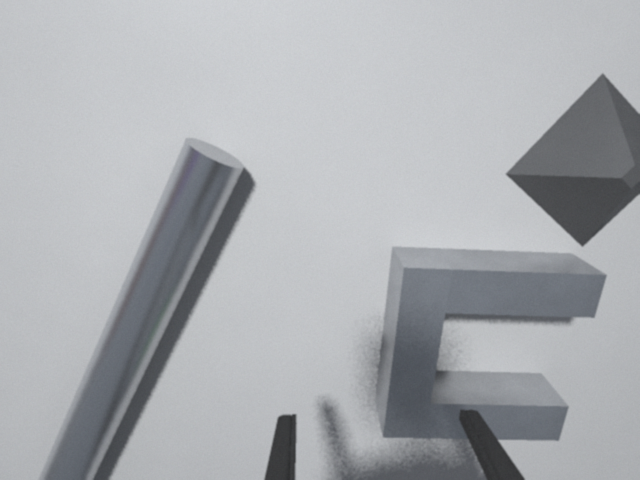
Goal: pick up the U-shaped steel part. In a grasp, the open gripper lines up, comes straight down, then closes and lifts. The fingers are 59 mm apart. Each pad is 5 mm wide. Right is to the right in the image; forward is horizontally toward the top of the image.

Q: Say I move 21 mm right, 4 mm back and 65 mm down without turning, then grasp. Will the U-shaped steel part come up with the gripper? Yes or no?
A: Yes

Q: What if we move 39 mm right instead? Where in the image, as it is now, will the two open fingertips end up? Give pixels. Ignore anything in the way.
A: (404, 415) and (564, 411)

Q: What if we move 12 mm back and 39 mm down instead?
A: (298, 378) and (428, 375)

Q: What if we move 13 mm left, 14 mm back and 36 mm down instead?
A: (268, 386) and (399, 383)

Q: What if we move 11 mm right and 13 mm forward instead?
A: (328, 387) and (494, 383)

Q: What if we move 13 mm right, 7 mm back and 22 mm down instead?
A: (329, 392) and (470, 389)

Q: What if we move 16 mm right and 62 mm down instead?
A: (331, 327) and (449, 325)

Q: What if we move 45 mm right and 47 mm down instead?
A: (396, 344) and (522, 341)

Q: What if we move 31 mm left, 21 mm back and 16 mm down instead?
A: (222, 434) and (366, 430)
